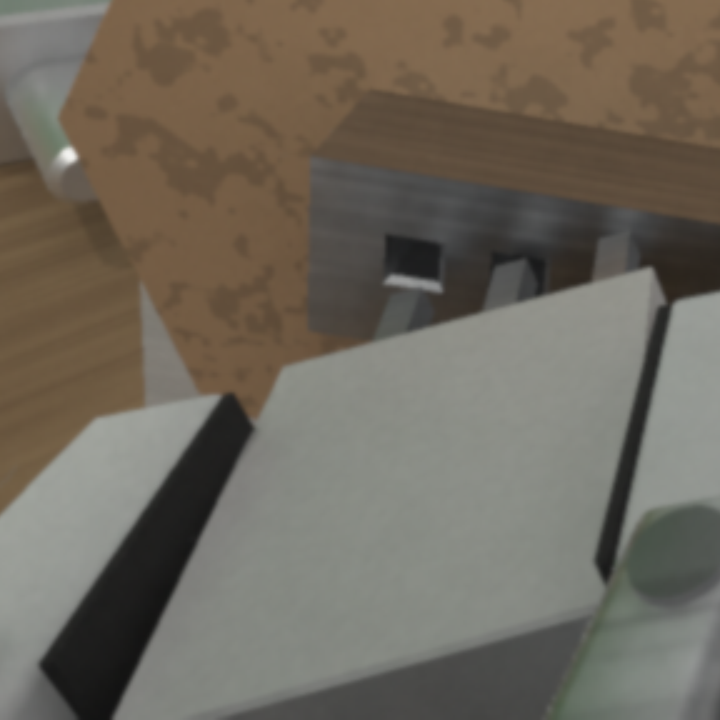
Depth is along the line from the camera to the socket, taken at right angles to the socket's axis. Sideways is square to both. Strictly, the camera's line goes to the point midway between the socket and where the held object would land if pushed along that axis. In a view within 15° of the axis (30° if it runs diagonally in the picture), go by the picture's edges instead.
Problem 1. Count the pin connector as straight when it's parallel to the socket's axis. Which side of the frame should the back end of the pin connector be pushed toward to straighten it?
Left
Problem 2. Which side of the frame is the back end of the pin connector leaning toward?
Right
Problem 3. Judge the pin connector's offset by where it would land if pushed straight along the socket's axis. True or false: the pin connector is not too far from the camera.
True
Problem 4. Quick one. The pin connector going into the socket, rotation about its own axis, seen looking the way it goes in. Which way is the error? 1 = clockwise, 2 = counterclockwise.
2
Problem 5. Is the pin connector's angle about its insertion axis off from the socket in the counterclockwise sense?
Yes.
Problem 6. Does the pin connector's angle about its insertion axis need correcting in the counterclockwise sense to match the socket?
No.
